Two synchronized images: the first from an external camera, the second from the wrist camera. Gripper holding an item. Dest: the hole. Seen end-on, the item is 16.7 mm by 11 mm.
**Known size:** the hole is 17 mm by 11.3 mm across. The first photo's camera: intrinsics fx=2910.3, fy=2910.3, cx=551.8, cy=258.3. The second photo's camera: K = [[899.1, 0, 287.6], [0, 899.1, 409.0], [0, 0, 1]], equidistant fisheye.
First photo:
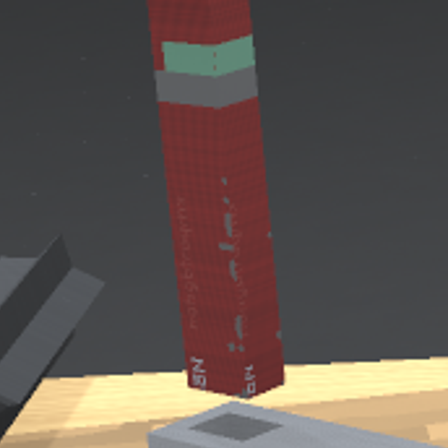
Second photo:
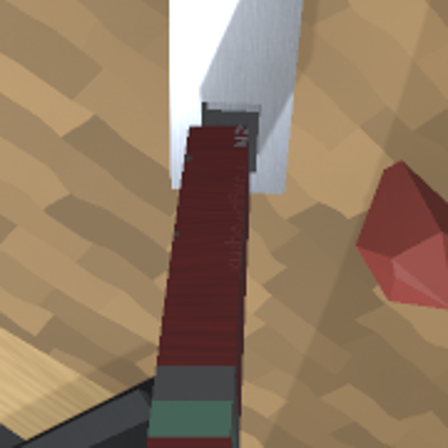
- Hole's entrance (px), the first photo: [235, 426]
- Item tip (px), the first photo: [236, 385]
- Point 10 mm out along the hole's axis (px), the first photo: [230, 379]
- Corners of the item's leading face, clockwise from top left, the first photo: [188, 388], [225, 372], [285, 383], [248, 399]
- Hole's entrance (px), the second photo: [229, 138]
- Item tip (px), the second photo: [220, 161]
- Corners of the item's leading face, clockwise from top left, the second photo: [188, 126], [247, 125], [250, 195], [194, 195]
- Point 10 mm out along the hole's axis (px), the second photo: [227, 168]
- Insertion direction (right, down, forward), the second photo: [0.00, -0.79, 0.61]
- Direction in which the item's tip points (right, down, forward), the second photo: [0.00, -0.78, 0.62]
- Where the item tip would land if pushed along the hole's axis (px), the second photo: [222, 136]
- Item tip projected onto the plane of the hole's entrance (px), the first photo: [241, 425]
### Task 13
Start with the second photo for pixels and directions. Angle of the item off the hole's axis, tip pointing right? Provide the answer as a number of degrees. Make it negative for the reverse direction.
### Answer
0.0
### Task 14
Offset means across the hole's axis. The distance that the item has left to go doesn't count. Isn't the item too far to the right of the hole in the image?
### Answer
No
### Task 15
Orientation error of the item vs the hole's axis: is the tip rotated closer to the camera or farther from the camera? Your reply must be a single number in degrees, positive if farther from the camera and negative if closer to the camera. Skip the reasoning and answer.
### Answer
+1.0
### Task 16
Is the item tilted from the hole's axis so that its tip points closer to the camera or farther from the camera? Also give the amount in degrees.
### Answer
1.0° farther
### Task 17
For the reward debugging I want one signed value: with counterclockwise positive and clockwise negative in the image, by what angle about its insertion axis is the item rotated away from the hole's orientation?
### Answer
4.4°
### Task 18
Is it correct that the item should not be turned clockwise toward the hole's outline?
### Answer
No
